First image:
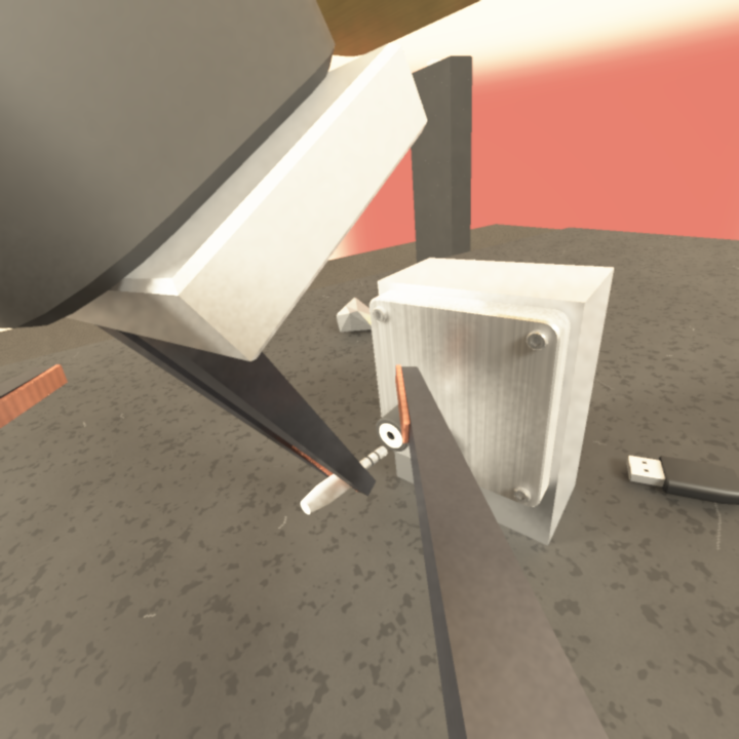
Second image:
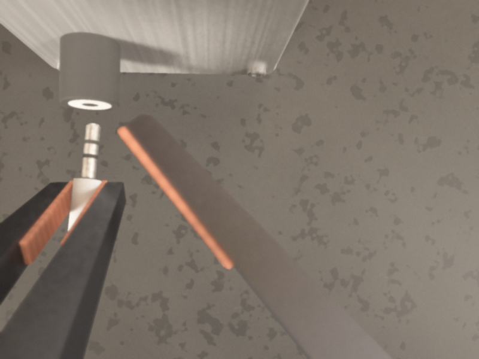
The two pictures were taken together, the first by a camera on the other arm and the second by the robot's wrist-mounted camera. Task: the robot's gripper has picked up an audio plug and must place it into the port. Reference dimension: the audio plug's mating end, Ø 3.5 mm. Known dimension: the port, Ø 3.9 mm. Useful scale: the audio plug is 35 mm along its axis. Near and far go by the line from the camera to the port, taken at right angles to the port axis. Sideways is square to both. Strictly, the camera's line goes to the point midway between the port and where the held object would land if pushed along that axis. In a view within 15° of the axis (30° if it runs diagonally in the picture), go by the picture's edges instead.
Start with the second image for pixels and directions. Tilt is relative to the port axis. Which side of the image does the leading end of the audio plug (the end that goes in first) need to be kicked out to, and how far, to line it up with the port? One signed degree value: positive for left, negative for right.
5°

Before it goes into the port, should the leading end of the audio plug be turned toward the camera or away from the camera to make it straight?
toward

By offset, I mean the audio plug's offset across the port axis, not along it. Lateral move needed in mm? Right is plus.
-1 mm

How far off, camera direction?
3 mm too far from the camera.

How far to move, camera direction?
3 mm toward the camera.
